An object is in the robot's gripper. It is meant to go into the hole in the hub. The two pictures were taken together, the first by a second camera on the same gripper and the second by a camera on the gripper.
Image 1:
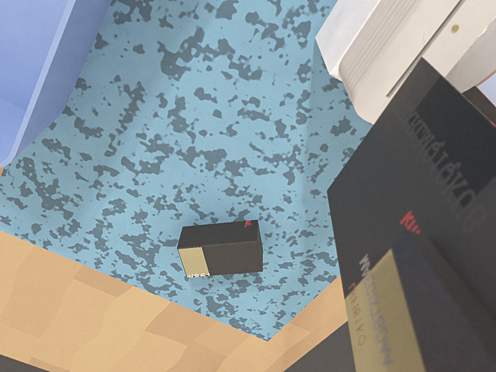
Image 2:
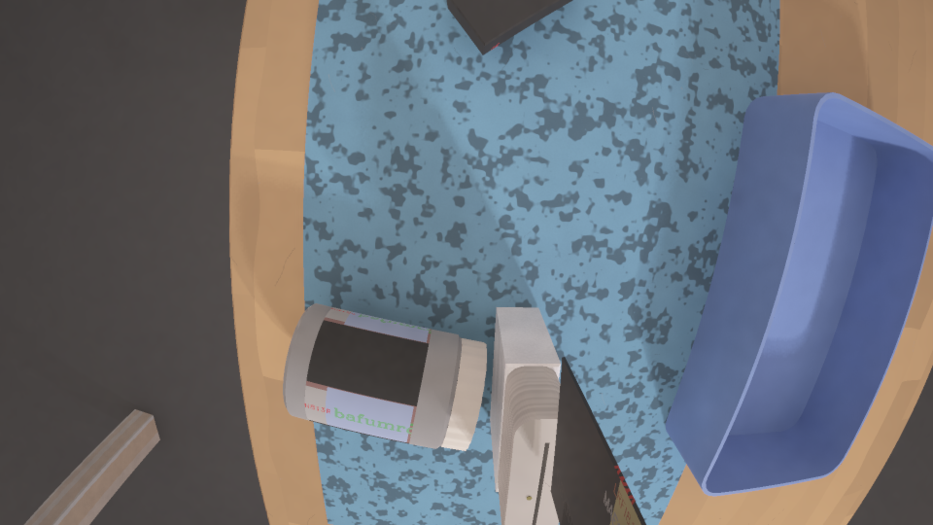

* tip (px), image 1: (370, 131)
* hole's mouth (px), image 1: (446, 21)
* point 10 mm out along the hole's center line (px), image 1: (459, 29)
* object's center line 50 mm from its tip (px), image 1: (410, 225)
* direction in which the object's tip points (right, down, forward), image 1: [0.07, -0.54, 0.84]
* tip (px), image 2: (557, 431)
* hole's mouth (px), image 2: (538, 497)
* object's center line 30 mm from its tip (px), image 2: (581, 498)
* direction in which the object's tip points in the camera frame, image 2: [-0.06, -0.26, 0.96]
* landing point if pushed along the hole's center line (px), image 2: (553, 418)
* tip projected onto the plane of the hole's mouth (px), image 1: (365, 121)

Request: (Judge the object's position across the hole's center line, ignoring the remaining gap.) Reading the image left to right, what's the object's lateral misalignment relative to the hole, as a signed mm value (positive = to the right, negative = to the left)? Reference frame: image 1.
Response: -19 mm

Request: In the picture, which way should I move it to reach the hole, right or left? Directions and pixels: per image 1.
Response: right

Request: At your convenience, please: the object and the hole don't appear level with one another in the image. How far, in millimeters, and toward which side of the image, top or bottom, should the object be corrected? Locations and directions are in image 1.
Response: Toward the top, 33 mm

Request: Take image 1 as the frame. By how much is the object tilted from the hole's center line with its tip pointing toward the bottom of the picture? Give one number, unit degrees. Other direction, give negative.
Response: 0.9

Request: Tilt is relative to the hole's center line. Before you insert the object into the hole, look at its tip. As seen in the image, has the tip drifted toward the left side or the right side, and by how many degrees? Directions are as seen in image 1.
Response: The right side, 1.8 degrees

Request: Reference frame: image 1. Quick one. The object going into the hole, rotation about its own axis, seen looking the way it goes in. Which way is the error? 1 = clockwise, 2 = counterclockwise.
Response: 2
